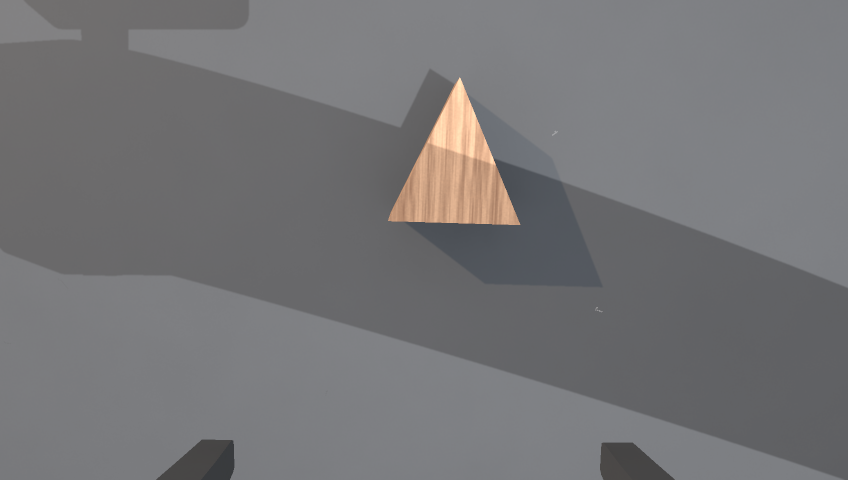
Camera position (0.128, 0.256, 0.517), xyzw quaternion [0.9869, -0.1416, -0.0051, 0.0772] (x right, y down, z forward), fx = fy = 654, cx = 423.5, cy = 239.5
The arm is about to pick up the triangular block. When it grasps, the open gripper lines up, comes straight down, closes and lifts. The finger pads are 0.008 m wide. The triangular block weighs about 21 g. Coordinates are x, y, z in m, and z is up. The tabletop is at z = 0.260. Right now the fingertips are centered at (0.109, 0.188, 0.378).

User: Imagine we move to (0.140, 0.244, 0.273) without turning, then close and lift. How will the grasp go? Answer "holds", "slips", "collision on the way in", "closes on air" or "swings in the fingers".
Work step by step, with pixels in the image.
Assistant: Open fingertips: (341, 159) and (565, 161)
Their height above the table: 0.013 m
Way in: clear.
The fingers overlap it by 0.016 m from their tips.
Width at the pads: 0.031 m
Once gripped, the pads press on it about 25° from head-on.
Weight: about 21 g
Center of mass: (453, 173), 0.004 m horizontally from the middle of where it's gripped
The pads can hold that.
Answer: holds

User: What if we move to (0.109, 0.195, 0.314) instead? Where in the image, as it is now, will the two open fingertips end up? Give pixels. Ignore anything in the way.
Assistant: (281, 338) and (539, 340)

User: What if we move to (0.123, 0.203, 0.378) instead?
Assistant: (273, 376) and (646, 379)
